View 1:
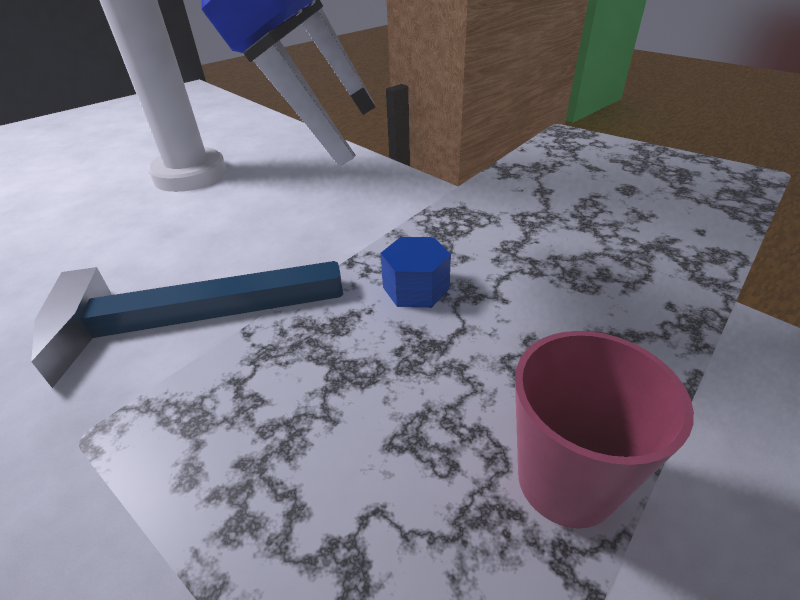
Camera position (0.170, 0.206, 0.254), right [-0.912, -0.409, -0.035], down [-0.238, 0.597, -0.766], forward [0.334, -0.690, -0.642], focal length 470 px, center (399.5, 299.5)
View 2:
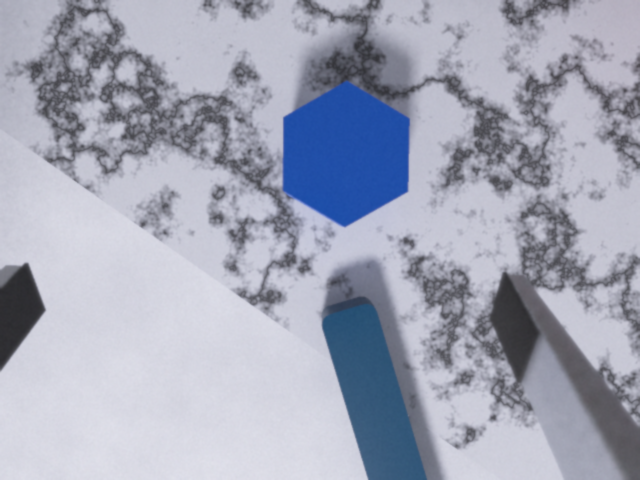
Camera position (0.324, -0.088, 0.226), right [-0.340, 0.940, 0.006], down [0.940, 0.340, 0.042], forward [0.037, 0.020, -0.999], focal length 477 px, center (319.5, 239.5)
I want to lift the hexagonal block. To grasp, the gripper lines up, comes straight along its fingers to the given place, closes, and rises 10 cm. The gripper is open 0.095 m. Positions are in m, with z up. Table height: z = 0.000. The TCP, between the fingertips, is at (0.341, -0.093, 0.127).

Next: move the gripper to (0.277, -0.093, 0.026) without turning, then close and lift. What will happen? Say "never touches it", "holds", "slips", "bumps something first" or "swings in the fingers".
holds

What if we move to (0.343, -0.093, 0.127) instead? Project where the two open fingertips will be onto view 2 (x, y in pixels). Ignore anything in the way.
(34, 296) and (492, 305)

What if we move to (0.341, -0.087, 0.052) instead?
(174, 262) and (433, 267)
